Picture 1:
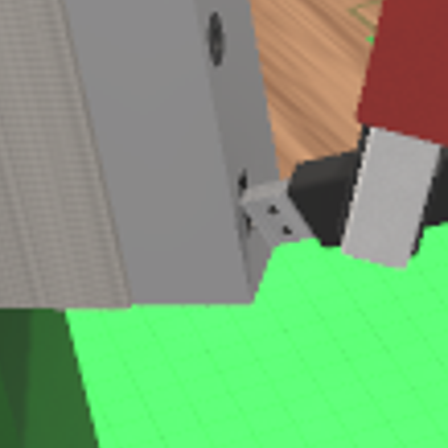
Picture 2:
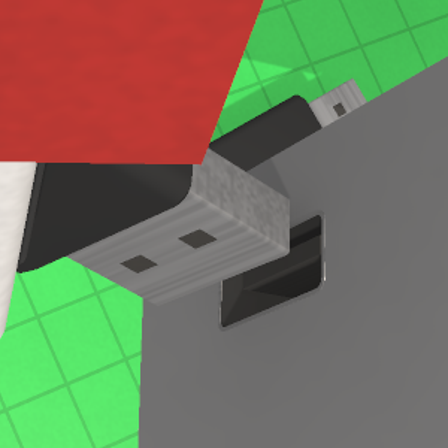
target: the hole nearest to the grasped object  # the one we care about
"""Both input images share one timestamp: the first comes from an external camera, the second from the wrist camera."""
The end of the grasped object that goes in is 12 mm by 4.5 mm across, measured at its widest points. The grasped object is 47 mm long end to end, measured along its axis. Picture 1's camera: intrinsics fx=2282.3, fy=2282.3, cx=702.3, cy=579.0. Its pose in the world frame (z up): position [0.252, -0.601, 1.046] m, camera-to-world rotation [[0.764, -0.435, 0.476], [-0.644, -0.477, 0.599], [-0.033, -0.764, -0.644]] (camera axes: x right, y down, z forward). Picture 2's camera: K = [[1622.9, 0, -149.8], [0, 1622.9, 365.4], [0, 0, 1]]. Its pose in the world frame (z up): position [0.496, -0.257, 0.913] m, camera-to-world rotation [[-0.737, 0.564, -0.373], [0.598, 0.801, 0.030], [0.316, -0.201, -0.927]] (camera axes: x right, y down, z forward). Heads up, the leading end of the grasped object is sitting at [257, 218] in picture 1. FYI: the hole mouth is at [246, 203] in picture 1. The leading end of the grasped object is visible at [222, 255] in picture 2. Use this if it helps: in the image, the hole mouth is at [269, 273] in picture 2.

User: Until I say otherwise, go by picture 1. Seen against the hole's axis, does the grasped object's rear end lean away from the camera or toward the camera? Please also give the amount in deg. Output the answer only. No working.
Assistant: 17° toward
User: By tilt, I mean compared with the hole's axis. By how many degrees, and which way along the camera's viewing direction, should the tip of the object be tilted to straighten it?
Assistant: 17° toward the camera
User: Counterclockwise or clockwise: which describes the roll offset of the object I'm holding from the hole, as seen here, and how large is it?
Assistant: Counterclockwise, 9°.
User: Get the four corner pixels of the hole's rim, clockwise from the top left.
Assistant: [243, 167], [254, 224], [248, 237], [238, 181]
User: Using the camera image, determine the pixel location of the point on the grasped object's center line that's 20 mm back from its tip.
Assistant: [345, 199]
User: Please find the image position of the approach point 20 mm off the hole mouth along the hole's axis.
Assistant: [347, 203]
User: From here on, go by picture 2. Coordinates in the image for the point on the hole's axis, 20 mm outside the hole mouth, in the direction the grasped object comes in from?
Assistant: [6, 225]
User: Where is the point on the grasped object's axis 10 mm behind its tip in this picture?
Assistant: [125, 198]
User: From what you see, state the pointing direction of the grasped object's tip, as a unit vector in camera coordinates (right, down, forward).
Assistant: [0.78, 0.35, 0.52]
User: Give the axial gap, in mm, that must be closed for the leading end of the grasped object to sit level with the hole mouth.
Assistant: 2 mm
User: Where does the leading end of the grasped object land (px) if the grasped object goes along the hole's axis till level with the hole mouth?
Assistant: [250, 260]
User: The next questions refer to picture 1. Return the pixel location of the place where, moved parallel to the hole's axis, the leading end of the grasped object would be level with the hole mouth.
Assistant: [246, 218]
